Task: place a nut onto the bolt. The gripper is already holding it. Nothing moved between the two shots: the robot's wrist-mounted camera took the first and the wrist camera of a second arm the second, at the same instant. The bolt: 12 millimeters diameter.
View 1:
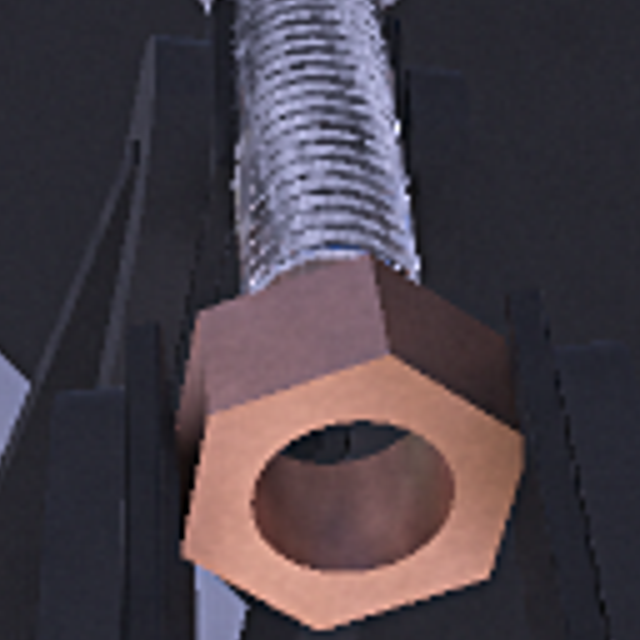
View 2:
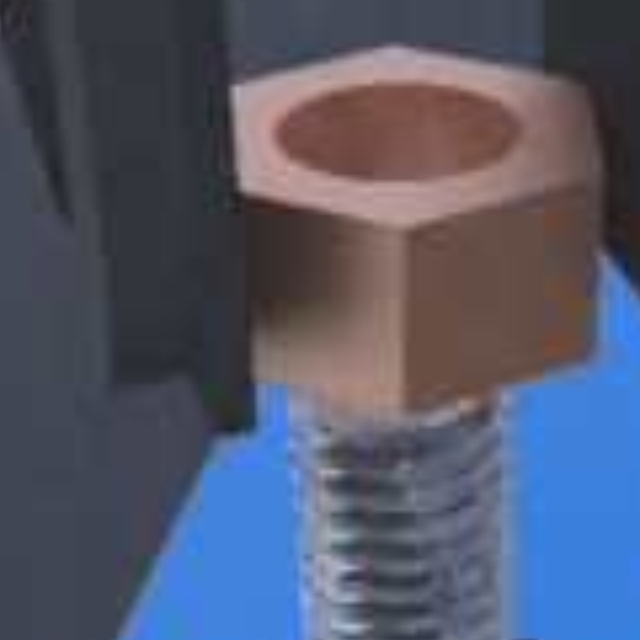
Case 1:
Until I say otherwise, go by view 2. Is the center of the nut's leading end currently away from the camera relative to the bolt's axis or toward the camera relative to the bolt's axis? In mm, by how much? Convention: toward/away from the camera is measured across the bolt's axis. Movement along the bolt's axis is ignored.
toward, 2 mm
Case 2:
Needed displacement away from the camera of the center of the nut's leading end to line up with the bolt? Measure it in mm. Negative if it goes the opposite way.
+2
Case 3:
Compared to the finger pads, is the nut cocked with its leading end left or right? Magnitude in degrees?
left, 3°
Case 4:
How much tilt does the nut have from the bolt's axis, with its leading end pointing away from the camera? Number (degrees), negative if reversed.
-1
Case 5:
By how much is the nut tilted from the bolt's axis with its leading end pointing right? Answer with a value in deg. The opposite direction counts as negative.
-3
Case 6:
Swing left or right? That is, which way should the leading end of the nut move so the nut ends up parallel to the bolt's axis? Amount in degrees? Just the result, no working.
right, 3°
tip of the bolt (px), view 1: (333, 324)
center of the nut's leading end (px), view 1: (334, 390)
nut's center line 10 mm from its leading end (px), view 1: (352, 496)
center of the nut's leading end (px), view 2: (397, 315)
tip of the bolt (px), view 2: (395, 369)
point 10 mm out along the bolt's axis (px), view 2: (386, 197)
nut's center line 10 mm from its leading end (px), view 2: (397, 134)
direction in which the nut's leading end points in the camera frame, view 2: [0.05, 0.83, 0.55]
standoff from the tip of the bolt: 4 mm
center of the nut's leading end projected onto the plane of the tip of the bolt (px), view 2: (400, 387)
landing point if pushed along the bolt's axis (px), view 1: (331, 348)
